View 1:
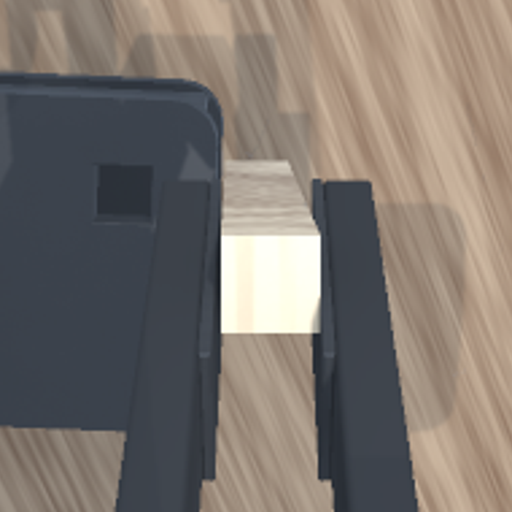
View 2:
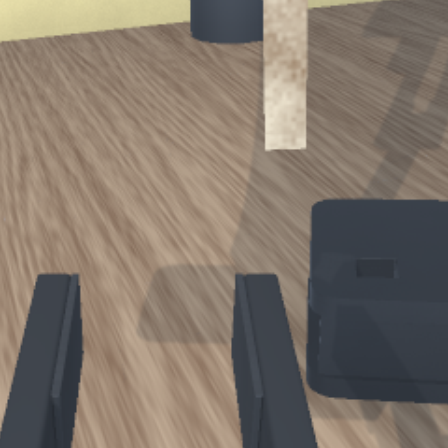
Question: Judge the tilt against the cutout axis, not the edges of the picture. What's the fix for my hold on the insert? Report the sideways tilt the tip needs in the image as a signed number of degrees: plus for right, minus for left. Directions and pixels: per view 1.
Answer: 1.6°
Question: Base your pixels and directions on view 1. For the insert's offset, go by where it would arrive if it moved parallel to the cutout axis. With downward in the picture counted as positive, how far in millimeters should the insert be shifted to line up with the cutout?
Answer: +10 mm
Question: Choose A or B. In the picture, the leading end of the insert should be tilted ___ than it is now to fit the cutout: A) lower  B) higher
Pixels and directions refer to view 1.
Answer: B
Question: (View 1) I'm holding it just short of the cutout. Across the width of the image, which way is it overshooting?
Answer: To the right.
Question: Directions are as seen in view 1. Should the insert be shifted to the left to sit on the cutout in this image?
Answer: Yes
